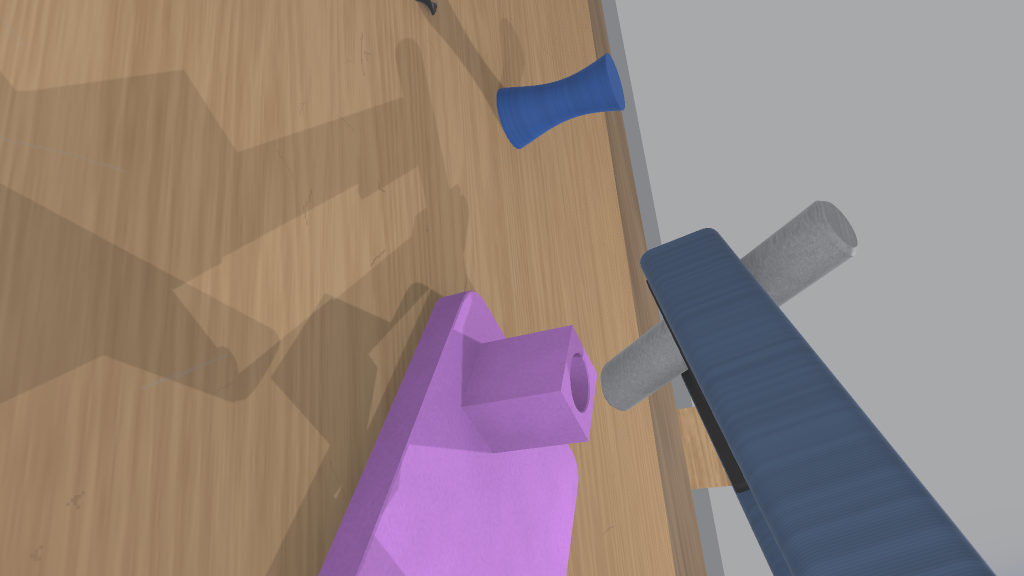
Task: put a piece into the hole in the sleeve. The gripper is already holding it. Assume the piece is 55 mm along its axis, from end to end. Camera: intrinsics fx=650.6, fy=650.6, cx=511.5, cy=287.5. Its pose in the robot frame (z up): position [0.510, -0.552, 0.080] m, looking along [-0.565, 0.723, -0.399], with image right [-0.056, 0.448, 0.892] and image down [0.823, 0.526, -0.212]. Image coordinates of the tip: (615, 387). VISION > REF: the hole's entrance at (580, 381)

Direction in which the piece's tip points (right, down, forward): [-0.55, 0.57, 0.61]
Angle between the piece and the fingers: 73 degrees
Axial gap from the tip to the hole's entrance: 8.4 mm
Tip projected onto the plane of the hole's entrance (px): (578, 392)

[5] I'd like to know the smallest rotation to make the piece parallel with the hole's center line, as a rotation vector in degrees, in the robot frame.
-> [-30, 9, 0]

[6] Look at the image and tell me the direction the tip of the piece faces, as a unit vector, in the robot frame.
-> [0.15, 0.49, -0.86]

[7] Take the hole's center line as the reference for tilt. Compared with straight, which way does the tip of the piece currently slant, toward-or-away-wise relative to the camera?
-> Away from the camera

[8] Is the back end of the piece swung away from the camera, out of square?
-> No

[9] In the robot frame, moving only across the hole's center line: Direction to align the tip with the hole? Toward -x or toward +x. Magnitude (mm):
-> -x, 3.1 mm

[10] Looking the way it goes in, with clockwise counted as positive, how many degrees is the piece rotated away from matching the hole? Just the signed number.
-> +5

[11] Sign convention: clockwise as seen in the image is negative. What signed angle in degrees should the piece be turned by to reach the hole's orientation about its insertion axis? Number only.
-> 5

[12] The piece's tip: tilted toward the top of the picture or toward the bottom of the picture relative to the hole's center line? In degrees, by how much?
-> Down, 21 degrees

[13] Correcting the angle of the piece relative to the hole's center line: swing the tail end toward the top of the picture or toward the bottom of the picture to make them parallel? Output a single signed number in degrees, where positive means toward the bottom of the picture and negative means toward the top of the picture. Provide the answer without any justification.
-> 21
